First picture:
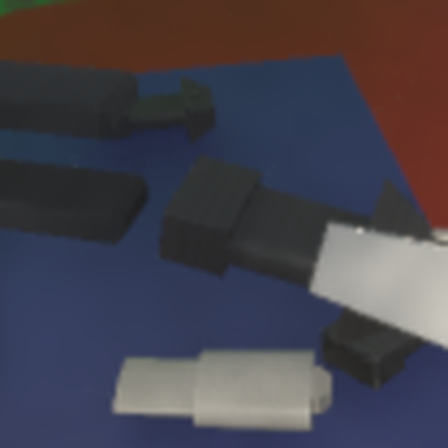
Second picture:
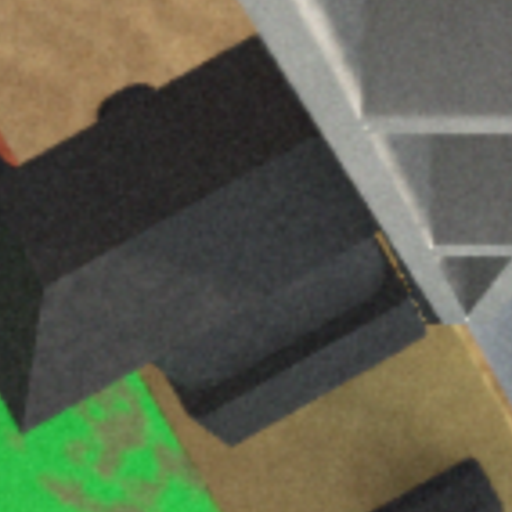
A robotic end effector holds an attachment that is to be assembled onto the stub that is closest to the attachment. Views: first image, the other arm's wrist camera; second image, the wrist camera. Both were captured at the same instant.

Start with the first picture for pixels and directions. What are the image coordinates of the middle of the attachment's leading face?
(179, 204)

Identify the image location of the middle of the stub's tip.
(135, 209)

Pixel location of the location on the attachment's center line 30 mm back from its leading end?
(300, 240)

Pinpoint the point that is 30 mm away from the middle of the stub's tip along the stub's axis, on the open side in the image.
(255, 224)

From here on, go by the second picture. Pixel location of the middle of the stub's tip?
(302, 326)

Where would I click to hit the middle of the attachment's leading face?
(300, 341)

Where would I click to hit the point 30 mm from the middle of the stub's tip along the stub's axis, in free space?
(272, 304)

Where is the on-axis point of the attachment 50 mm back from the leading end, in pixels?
(182, 198)

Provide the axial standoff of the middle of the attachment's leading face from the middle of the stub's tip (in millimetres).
11 mm

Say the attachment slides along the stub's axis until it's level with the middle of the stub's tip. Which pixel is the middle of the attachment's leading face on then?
(310, 347)

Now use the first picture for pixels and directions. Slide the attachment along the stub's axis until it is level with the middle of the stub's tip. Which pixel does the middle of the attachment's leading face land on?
(135, 199)

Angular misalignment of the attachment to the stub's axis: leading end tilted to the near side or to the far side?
Near side

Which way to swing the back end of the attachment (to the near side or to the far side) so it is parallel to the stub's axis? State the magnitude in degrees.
Near side, 6°

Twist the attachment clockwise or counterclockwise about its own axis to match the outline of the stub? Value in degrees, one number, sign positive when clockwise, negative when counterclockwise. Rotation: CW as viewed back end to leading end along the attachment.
1

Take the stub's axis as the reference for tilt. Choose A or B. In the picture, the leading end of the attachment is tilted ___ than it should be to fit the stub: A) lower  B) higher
B

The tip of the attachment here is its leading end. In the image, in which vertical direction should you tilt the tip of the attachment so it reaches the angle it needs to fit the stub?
Down

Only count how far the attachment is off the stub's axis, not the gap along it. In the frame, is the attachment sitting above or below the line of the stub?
Above

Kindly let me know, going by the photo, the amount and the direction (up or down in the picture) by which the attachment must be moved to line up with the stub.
Down, 3 mm

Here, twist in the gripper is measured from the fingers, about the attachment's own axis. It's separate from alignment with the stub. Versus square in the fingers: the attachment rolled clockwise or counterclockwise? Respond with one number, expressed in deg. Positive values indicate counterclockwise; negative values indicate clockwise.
31
